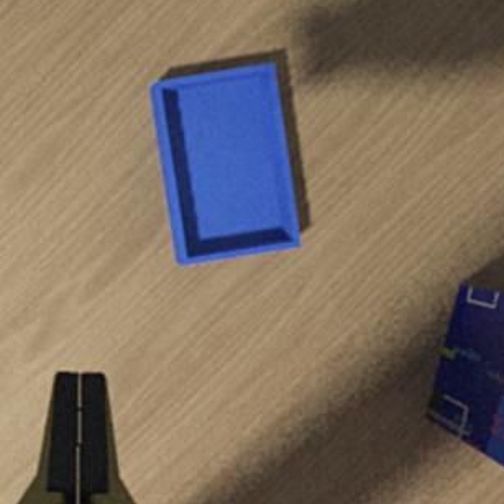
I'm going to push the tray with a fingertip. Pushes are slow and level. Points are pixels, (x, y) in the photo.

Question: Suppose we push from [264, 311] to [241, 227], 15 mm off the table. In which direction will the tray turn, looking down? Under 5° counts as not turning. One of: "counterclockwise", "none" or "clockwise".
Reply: none
